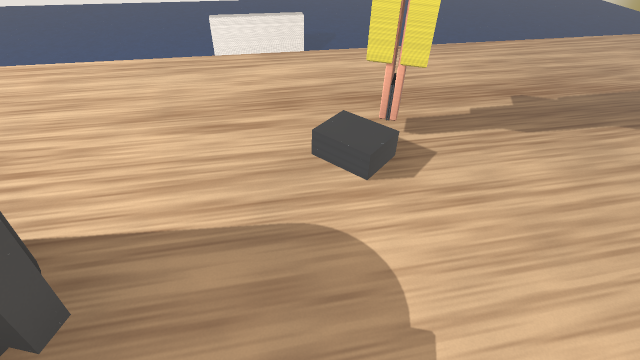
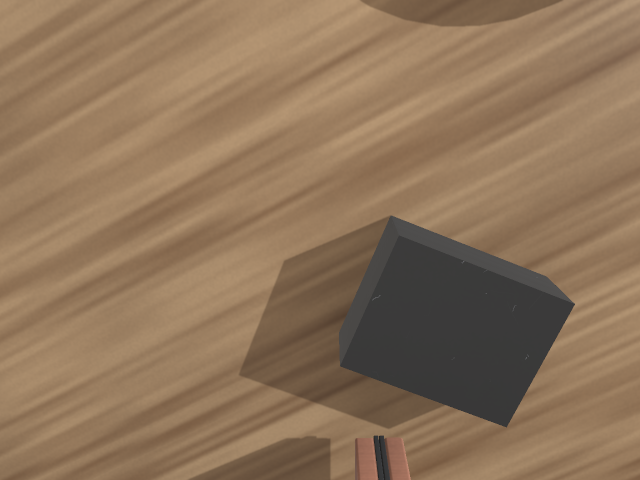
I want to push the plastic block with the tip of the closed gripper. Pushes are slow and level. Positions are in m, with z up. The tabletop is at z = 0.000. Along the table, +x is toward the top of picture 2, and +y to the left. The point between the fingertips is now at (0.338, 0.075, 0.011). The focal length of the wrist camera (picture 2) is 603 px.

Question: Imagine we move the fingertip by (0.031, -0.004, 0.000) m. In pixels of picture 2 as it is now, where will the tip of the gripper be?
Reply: (401, 346)

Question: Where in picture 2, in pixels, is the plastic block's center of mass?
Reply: (447, 319)

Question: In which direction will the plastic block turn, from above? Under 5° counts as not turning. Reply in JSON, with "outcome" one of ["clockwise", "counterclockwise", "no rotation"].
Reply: {"outcome": "clockwise"}

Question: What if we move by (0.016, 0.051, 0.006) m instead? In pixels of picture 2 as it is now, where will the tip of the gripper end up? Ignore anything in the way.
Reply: (140, 423)
